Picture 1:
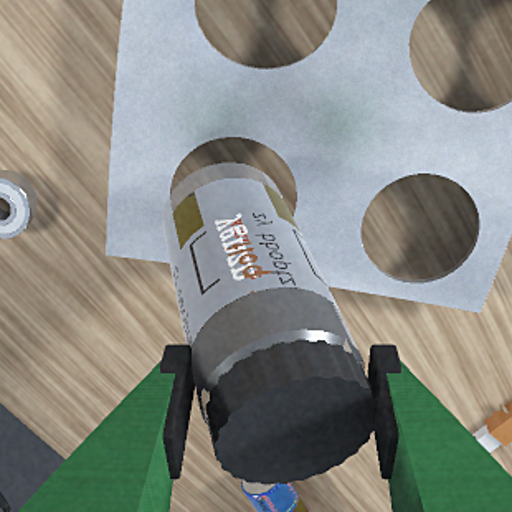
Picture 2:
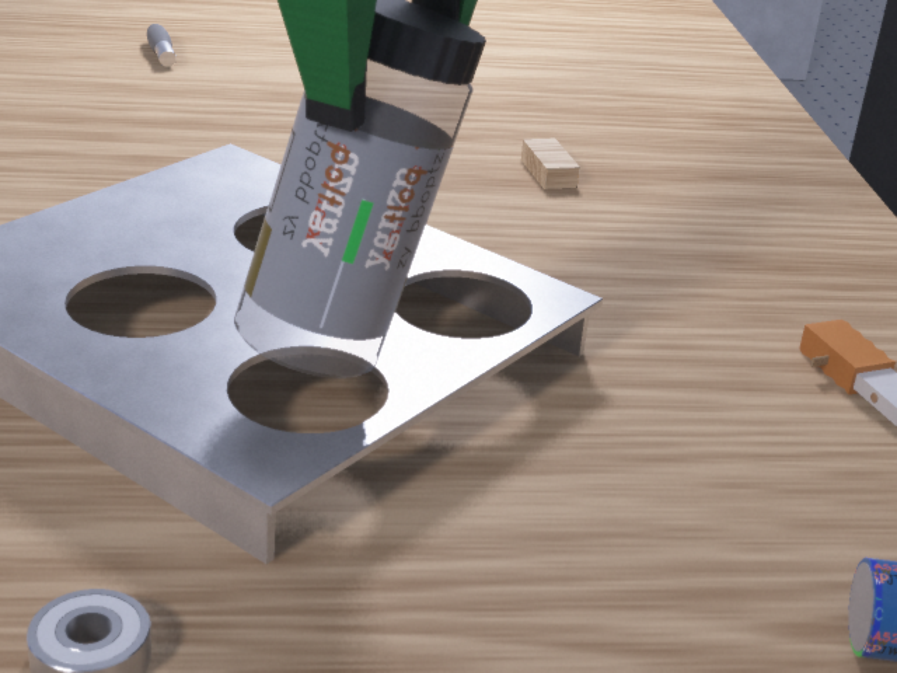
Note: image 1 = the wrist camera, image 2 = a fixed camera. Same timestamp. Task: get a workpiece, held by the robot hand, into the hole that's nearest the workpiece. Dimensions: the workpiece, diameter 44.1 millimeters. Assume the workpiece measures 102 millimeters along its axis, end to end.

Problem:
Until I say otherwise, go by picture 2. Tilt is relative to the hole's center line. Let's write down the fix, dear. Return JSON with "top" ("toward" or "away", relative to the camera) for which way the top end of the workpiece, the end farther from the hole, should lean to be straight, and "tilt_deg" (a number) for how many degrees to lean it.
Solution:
{"top": "toward", "tilt_deg": 8}
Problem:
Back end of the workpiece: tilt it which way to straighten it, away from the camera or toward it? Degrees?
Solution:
Toward the camera, 8°
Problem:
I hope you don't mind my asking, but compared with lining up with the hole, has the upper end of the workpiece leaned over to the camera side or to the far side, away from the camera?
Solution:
Far side
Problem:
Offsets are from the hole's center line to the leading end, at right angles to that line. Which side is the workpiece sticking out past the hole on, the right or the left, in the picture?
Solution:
left
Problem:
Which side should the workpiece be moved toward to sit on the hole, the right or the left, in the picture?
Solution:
right
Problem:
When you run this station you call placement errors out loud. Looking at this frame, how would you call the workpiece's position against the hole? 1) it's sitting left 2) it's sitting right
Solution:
1
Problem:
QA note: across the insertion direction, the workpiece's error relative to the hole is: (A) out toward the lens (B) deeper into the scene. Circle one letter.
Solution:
A
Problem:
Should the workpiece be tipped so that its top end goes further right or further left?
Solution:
left
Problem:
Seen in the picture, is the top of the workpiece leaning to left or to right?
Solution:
right
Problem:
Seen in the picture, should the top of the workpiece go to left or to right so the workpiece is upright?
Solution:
left
